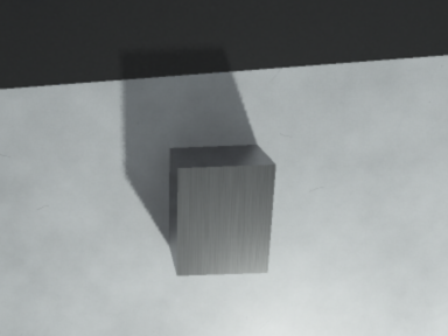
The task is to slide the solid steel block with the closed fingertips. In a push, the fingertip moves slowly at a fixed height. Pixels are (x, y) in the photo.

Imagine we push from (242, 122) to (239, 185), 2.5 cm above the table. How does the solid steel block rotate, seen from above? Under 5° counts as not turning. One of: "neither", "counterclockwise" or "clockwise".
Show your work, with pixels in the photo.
In the photo, it goes mostly down.
The center of mass is at (217, 209).
The push's line passes right of the center of mass.
Pushing down, right of the center of mass, turns it clockwise.
Answer: clockwise
